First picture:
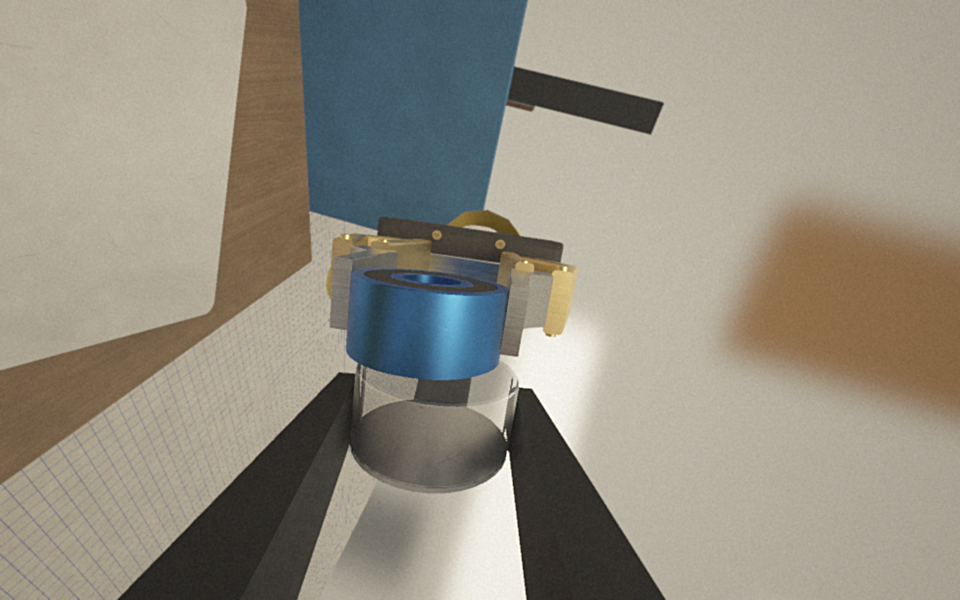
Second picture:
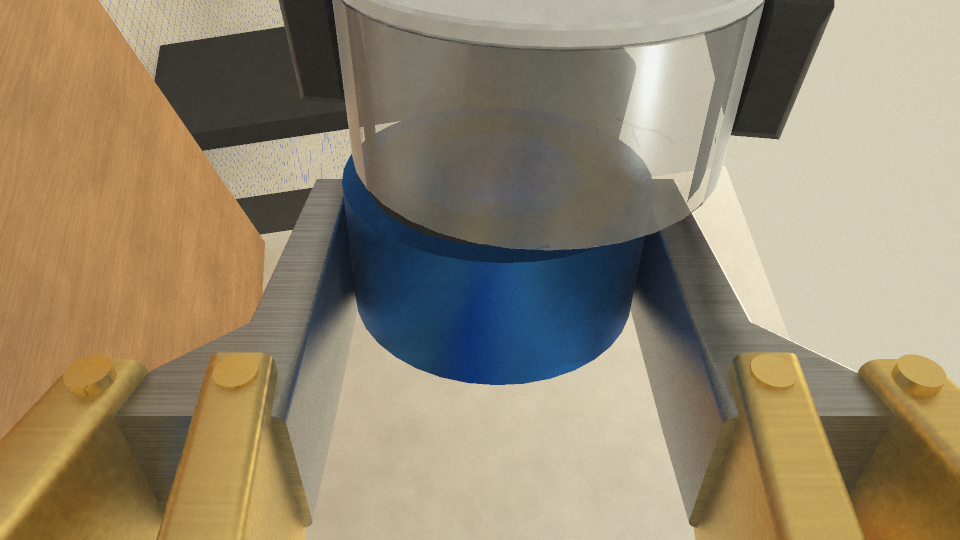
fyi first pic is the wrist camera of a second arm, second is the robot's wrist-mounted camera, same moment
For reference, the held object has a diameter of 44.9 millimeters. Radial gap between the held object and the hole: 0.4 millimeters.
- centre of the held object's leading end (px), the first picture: x=424, y=350
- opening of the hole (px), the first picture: x=440, y=368
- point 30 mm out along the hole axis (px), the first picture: x=452, y=272
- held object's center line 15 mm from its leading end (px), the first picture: x=430, y=301
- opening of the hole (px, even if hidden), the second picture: x=534, y=143
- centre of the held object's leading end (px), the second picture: x=497, y=171
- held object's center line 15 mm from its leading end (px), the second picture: x=494, y=253
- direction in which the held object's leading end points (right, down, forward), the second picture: [0.02, -0.80, -0.61]
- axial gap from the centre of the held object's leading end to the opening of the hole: 6 mm
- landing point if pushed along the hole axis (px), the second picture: x=498, y=133
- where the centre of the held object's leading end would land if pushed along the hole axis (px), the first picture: x=422, y=369
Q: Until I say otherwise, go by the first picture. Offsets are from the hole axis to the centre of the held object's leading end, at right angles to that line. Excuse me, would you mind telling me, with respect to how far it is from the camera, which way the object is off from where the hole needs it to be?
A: Too near the camera
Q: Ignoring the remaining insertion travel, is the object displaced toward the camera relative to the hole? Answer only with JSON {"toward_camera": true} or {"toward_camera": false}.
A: {"toward_camera": true}
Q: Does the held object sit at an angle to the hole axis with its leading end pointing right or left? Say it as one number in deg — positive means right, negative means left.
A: 1
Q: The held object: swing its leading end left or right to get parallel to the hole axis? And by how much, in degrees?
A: left, 1 degree
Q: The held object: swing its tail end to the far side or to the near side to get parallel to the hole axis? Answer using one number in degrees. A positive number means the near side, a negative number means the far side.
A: 1
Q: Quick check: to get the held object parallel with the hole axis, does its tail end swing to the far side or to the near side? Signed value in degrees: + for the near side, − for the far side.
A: 1
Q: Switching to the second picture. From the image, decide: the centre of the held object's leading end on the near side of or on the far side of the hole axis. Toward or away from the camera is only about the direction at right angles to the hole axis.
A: far side
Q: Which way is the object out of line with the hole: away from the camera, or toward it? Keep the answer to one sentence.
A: It is out of line away from the camera.
